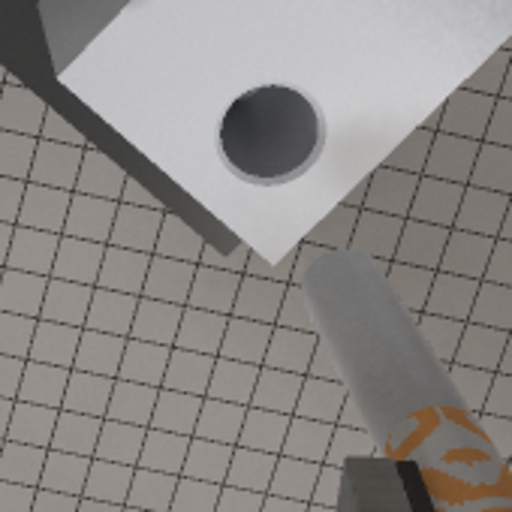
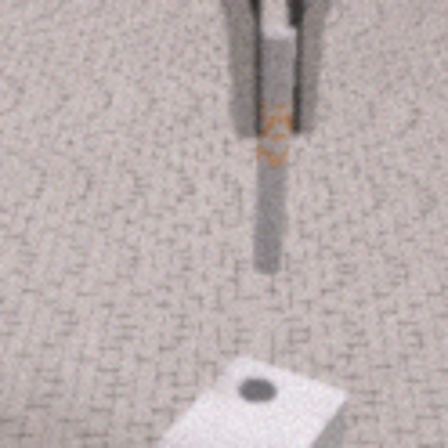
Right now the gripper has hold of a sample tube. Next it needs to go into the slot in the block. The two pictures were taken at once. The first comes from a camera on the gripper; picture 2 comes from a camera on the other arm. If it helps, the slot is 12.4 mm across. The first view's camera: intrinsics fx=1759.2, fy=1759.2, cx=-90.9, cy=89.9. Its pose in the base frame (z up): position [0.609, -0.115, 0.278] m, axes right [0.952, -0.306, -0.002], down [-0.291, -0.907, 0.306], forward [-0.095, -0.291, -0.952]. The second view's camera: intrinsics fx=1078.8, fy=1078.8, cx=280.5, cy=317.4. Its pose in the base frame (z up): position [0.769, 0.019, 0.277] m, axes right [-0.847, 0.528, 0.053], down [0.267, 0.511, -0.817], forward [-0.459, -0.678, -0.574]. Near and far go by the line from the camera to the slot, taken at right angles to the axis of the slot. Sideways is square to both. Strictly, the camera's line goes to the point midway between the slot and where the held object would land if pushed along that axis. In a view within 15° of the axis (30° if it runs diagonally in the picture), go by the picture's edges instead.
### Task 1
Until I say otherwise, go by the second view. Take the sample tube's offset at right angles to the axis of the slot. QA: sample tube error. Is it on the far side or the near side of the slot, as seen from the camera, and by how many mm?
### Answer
Far side, 1.5 mm

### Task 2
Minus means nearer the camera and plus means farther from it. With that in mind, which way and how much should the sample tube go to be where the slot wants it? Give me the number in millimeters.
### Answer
-1.5 mm

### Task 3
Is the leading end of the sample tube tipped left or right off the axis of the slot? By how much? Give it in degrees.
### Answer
0.0°
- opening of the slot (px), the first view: (270, 133)
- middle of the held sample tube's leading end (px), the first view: (340, 283)
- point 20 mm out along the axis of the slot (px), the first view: (304, 191)
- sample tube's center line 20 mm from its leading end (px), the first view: (391, 372)
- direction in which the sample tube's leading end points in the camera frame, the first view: [0.00, -0.31, 0.95]
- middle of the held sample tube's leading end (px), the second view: (266, 267)
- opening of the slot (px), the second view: (258, 389)
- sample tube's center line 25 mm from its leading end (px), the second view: (270, 190)
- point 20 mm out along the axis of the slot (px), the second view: (260, 336)
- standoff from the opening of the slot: 43.1 mm
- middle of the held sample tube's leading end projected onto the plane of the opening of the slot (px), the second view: (260, 386)
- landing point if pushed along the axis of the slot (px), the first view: (261, 143)
